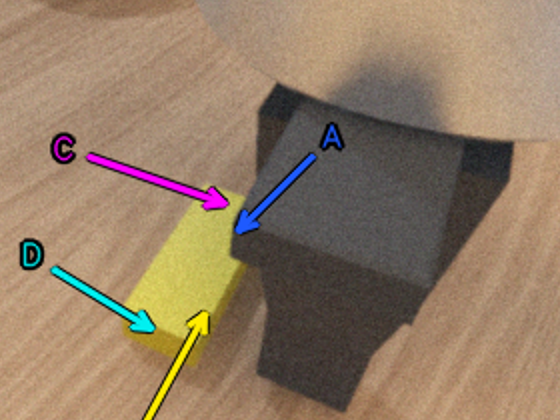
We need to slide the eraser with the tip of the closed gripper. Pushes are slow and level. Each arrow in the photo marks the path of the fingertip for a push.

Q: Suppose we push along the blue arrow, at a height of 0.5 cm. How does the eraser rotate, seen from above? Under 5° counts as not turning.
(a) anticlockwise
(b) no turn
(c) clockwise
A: b
